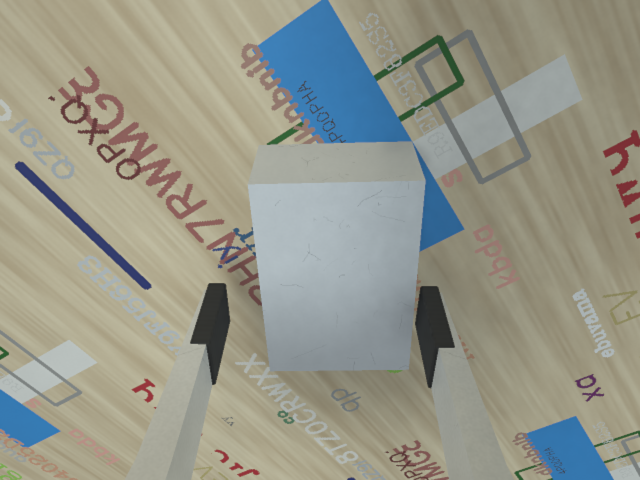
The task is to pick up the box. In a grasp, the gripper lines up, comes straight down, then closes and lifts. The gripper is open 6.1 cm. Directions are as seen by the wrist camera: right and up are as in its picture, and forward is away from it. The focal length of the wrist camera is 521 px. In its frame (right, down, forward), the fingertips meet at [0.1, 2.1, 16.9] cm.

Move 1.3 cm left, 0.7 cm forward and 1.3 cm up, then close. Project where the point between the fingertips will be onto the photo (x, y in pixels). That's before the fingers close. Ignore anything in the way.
[285, 262]

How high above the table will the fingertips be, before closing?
1.0 cm

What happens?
A finger hits the box on the way in.
